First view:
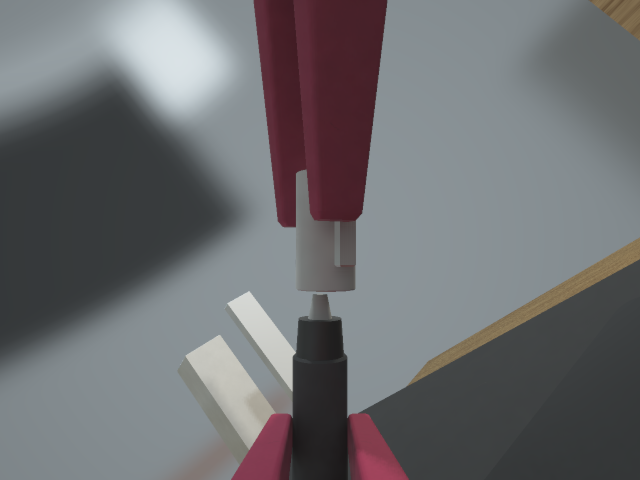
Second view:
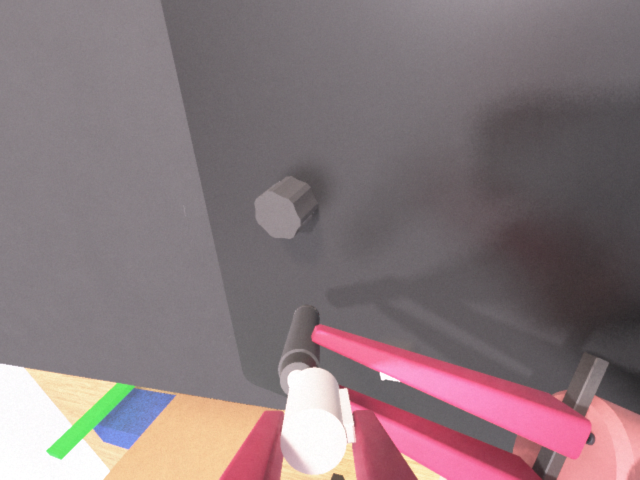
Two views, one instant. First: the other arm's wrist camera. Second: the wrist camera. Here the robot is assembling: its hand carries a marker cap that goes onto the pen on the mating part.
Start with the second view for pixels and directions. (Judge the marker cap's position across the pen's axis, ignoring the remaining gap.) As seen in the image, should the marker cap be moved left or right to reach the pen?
Left
